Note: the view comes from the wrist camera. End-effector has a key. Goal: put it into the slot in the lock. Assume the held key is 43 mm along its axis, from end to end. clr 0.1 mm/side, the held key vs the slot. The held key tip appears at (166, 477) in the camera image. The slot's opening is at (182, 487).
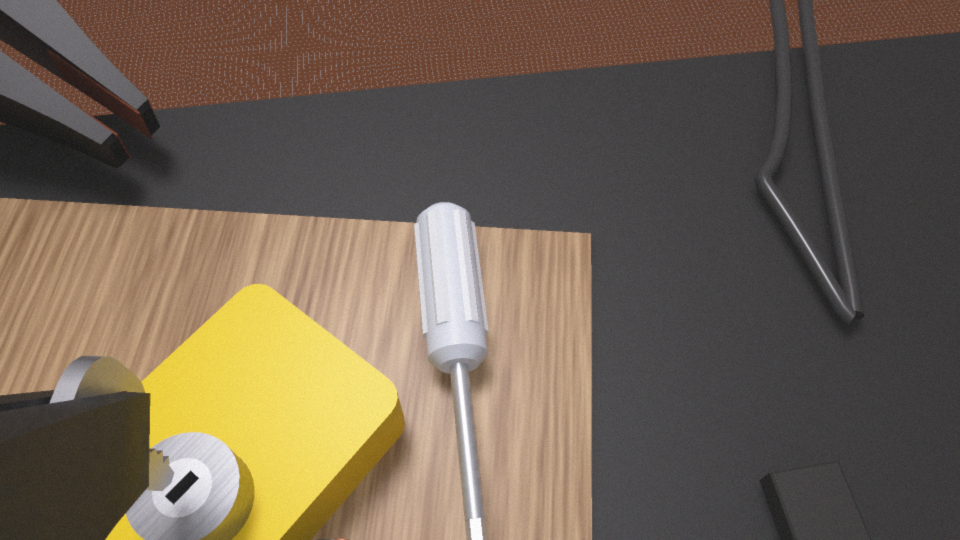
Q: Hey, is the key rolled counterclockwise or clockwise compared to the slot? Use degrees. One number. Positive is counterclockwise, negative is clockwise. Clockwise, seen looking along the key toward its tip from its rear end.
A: 34
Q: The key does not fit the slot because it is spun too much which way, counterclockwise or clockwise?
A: counterclockwise
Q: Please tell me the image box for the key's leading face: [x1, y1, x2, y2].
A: [158, 471, 174, 482]
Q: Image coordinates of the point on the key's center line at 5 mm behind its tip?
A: (156, 470)
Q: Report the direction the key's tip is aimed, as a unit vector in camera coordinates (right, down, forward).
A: [0.04, 0.51, 0.86]
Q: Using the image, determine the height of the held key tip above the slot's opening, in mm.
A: 10.3
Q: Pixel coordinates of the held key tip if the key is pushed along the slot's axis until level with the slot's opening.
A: (183, 488)
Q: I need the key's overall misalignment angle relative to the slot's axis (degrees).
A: 2
